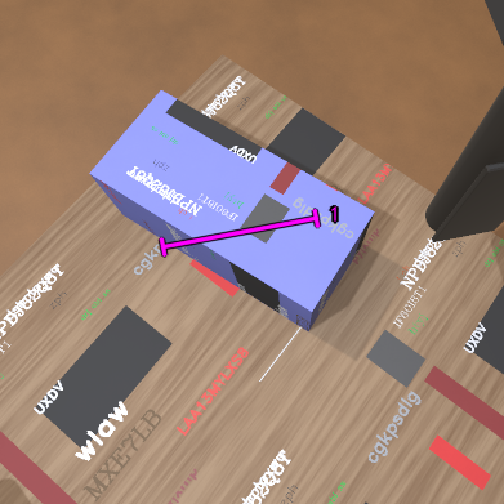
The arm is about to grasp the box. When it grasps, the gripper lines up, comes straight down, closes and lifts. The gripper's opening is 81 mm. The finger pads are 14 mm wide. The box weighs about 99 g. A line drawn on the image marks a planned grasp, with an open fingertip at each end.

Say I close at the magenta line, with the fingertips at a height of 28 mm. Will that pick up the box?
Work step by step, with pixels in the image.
Open fingertips: (163, 247) and (316, 218)
Way in: a finger hits the box at (317, 186).
Answer: No.
